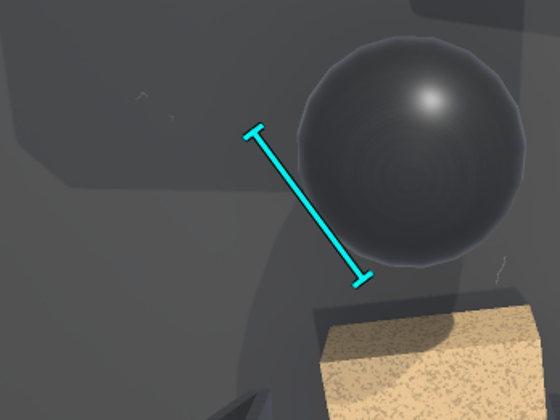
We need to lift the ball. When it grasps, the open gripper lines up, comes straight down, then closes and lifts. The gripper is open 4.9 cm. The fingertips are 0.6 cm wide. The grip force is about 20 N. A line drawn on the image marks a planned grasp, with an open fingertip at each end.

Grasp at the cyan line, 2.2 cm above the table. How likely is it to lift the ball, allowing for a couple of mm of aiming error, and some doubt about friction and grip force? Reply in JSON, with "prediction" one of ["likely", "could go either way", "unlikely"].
{"prediction": "unlikely"}
